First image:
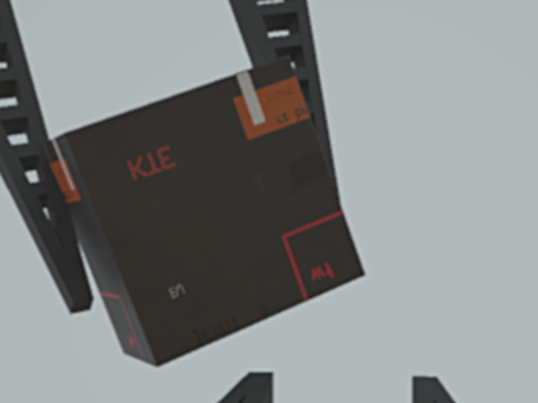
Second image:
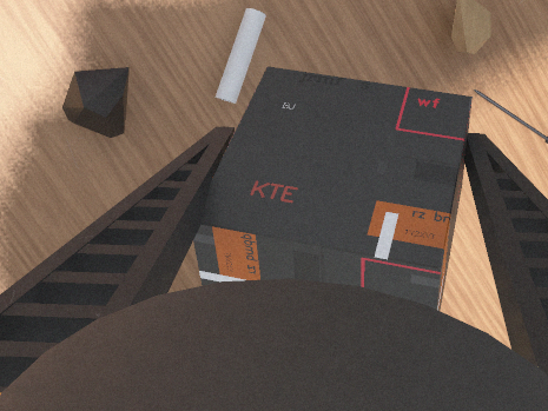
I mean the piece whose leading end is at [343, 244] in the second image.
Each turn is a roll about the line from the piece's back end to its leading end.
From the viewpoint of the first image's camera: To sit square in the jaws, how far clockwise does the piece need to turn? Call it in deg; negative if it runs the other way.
11
